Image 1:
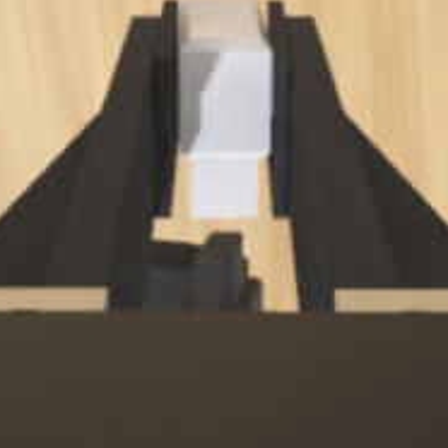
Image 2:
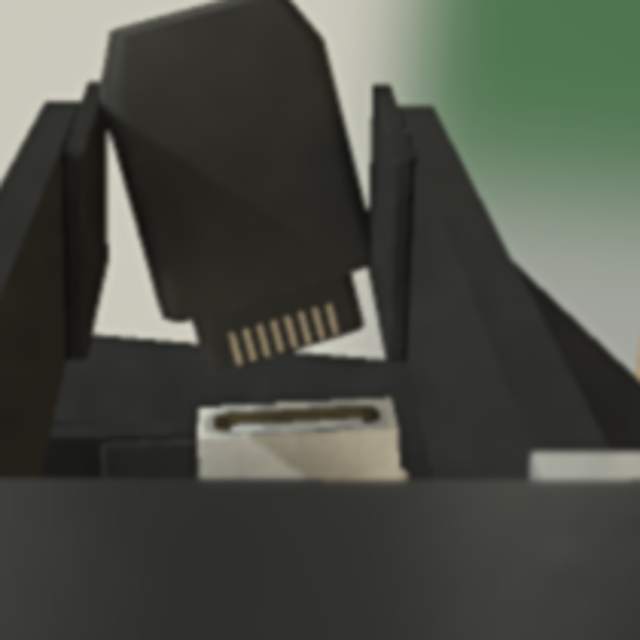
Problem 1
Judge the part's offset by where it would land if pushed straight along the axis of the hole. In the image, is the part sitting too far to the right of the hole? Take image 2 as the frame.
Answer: No
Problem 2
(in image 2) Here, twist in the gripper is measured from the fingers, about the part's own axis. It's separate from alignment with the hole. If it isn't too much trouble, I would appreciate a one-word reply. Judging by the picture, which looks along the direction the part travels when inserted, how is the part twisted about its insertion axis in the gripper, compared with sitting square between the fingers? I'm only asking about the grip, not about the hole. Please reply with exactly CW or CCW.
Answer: CCW
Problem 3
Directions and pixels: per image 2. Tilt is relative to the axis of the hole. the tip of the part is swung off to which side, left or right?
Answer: right
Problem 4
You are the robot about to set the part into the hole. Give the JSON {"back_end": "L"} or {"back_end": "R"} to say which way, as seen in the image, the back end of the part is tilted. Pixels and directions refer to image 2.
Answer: {"back_end": "L"}
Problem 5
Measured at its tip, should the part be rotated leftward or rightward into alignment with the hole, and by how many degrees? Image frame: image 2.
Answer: Leftward, 11°
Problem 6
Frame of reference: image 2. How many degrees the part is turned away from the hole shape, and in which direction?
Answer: 9° counterclockwise
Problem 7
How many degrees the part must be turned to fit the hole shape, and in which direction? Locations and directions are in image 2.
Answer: 9° clockwise
